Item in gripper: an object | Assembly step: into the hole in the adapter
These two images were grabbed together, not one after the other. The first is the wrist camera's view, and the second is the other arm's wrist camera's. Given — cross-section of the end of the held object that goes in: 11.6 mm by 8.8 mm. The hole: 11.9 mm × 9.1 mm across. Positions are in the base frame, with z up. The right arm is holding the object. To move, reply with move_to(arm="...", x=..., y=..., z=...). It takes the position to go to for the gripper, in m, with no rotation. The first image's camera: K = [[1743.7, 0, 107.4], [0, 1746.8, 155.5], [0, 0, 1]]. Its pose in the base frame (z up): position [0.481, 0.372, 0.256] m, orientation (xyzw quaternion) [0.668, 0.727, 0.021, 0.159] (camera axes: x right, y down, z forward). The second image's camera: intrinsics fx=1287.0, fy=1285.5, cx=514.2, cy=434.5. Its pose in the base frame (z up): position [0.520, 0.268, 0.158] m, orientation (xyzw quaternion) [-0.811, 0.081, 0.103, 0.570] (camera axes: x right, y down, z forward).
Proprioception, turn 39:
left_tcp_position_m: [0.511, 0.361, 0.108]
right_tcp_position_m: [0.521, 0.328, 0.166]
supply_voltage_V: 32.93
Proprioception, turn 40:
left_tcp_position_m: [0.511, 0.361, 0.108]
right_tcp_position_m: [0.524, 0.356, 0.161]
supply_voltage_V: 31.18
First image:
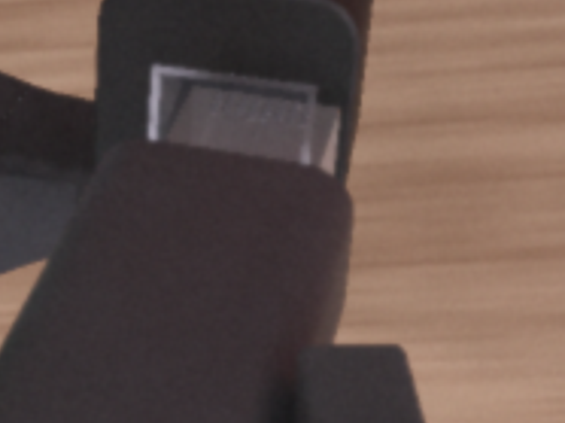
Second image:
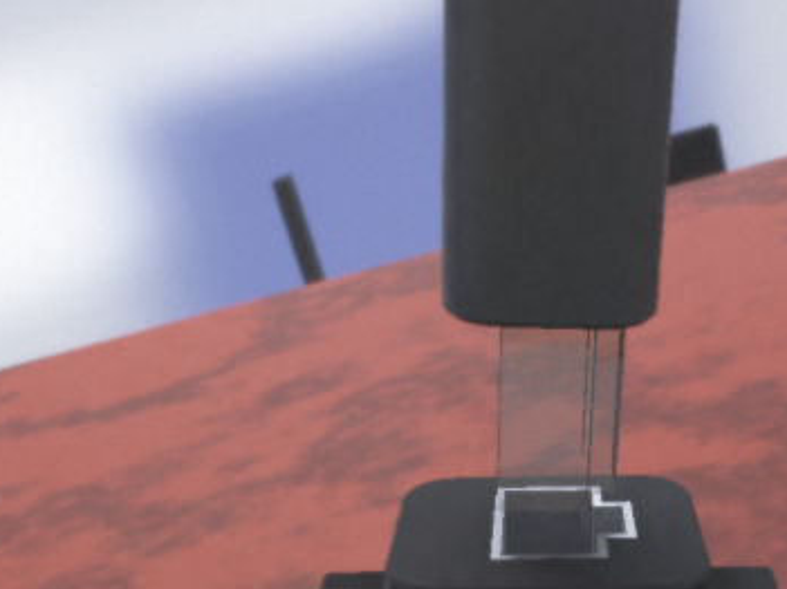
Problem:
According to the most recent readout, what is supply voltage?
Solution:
31.18 V
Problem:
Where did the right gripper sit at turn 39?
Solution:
[0.521, 0.328, 0.166]
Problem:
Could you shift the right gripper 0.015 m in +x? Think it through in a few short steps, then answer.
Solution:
Now at [0.524, 0.356, 0.161]
Move by [0.015, 0.000, 0.000]
x: 0.524 + 0.015 = 0.539
y: 0.356 + 0.000 = 0.356
z: 0.161 + 0.000 = 0.161
Answer: move_to(arm="right", x=0.539, y=0.356, z=0.161)
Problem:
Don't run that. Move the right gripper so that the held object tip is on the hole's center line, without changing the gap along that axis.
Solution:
move_to(arm="right", x=0.524, y=0.353, z=0.161)
